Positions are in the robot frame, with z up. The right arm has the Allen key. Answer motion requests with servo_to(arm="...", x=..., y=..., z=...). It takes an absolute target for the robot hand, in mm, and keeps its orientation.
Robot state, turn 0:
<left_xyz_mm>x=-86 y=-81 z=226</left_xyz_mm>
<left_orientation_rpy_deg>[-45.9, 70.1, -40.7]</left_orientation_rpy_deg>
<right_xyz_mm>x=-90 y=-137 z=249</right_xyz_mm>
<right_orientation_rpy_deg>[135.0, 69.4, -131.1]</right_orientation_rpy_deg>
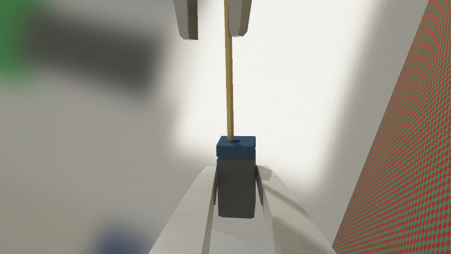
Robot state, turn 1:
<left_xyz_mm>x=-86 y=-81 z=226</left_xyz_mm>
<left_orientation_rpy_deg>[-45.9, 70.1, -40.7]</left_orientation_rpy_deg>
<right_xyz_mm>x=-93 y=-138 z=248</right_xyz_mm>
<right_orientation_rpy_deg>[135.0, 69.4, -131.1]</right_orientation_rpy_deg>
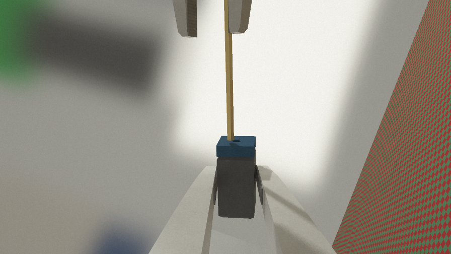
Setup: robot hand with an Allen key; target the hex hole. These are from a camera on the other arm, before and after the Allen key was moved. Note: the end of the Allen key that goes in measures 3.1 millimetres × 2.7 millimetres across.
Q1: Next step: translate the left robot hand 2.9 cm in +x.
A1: servo_to(arm="left", x=-57, y=-81, z=226)
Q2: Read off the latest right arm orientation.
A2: [135.0, 69.4, -131.1]
